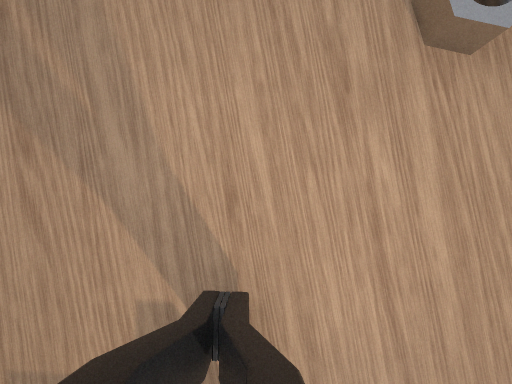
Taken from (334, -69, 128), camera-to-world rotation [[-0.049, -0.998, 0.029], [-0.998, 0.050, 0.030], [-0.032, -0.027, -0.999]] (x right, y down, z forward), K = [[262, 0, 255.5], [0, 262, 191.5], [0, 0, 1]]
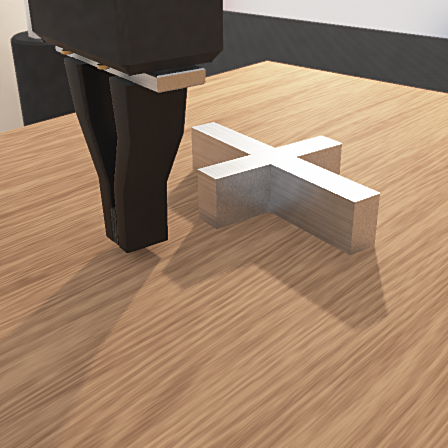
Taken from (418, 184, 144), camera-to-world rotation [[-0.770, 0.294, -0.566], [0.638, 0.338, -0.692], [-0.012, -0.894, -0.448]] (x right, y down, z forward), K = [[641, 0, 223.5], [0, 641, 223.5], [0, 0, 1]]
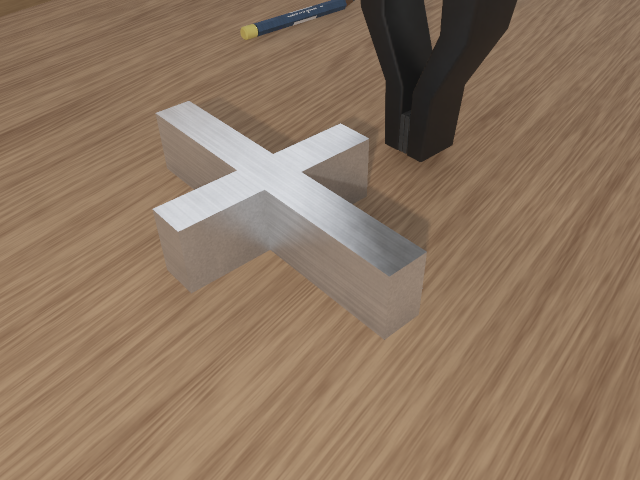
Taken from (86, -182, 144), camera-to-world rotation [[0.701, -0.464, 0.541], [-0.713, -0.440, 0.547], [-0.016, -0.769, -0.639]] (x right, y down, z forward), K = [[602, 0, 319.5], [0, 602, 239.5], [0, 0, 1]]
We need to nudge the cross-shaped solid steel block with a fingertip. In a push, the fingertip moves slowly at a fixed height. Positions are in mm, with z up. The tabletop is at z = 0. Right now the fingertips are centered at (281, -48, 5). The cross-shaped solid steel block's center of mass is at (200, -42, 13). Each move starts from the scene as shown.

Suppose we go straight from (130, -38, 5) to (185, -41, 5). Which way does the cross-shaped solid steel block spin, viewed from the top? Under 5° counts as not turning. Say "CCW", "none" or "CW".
none

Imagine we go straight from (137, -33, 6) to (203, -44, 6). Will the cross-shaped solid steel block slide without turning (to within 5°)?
Yes.

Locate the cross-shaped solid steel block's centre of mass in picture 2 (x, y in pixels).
(272, 179)

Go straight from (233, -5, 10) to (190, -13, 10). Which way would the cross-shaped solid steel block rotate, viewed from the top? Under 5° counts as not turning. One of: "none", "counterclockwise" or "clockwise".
counterclockwise

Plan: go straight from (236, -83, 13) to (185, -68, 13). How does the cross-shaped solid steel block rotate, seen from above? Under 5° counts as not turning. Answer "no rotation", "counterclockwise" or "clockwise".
clockwise

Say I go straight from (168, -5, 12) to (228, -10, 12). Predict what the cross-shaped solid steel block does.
It slides, and turns clockwise by about 40° (seen from above).

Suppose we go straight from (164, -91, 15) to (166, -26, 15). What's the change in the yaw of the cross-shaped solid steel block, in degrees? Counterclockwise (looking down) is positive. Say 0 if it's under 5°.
-31

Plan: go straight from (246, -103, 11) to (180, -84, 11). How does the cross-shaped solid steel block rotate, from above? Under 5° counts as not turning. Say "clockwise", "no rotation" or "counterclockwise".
clockwise

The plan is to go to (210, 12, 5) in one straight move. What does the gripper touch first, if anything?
The cross-shaped solid steel block

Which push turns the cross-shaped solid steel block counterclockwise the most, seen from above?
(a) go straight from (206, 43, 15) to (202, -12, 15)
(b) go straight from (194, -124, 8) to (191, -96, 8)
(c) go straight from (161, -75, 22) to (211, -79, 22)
(c)

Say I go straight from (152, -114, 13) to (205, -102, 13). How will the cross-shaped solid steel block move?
It slides, and turns counterclockwise by about 20° (seen from above).

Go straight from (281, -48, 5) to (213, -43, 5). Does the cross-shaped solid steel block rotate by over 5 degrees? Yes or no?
No

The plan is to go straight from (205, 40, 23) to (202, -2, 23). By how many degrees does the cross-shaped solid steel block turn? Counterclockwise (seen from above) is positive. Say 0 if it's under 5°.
0
